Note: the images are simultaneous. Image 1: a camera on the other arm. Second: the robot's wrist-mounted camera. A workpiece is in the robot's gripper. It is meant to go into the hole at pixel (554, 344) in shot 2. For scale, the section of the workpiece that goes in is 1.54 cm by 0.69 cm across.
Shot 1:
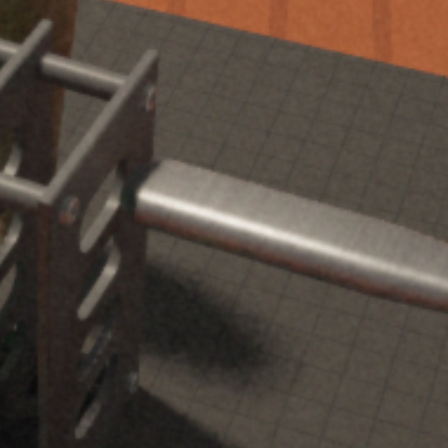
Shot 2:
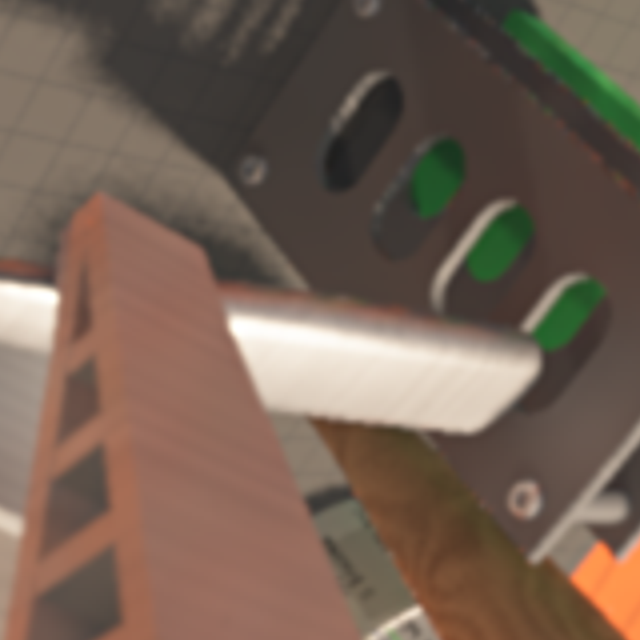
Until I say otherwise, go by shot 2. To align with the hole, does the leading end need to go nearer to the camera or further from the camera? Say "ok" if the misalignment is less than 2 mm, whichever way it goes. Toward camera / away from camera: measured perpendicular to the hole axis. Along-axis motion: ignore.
nearer
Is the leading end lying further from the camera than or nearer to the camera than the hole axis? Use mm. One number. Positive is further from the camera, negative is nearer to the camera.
3.8
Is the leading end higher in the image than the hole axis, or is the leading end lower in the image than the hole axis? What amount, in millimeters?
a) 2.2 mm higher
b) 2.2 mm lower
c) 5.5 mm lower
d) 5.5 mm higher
c
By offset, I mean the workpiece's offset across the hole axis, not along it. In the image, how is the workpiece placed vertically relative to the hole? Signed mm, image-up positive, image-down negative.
-5.5 mm
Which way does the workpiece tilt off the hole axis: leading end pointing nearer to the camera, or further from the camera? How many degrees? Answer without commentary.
0°
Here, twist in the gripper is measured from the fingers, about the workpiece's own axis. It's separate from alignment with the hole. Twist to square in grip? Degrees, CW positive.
+9°
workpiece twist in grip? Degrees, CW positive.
-9°
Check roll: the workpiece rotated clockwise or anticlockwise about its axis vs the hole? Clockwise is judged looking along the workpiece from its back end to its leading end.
clockwise
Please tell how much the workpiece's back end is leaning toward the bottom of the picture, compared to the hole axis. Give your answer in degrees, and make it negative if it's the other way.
1
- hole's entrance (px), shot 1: (104, 204)
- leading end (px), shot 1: (130, 184)
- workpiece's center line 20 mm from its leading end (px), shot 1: (244, 218)
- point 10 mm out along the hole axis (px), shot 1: (160, 222)
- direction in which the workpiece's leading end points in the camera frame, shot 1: [-0.91, -0.28, 0.30]
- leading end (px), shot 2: (512, 383)
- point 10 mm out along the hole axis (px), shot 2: (505, 335)
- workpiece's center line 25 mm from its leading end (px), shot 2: (379, 364)
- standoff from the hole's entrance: 1.7 mm
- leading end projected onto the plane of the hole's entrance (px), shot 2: (521, 384)
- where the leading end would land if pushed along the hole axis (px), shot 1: (120, 181)
